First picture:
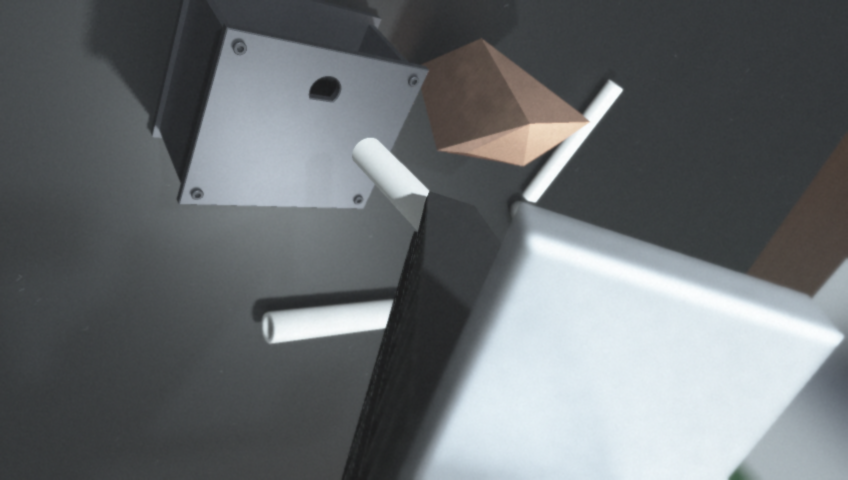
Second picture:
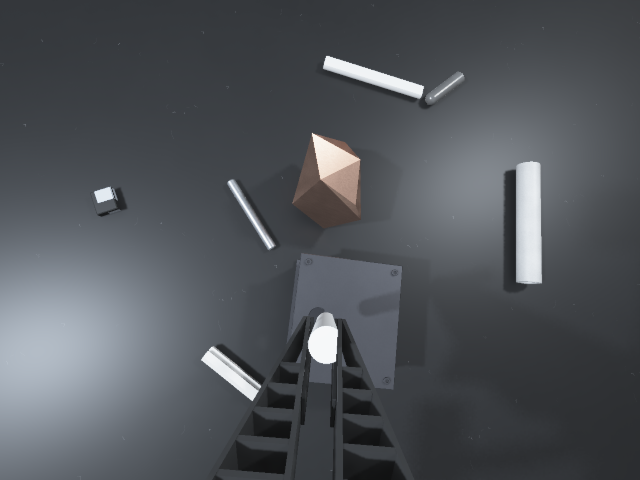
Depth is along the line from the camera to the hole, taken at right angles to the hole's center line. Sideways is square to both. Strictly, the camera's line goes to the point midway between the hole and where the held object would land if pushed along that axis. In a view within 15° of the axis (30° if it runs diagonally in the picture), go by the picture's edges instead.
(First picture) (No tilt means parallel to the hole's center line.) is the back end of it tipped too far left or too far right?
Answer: right
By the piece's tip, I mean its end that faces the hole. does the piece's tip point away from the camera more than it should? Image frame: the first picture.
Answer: yes
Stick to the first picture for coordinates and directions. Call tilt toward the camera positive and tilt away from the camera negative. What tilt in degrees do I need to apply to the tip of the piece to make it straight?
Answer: +6°
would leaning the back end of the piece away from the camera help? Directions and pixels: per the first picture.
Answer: yes
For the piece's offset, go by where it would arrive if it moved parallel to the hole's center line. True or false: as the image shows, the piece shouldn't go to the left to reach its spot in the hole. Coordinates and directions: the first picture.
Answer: True
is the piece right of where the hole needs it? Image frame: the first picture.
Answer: no
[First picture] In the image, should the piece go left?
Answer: No
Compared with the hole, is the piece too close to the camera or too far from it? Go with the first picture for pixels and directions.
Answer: Too close
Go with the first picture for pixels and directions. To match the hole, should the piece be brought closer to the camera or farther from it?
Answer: Farther
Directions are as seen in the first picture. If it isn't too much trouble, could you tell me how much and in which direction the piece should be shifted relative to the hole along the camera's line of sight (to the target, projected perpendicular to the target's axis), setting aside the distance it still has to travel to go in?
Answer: 1 mm away from the camera
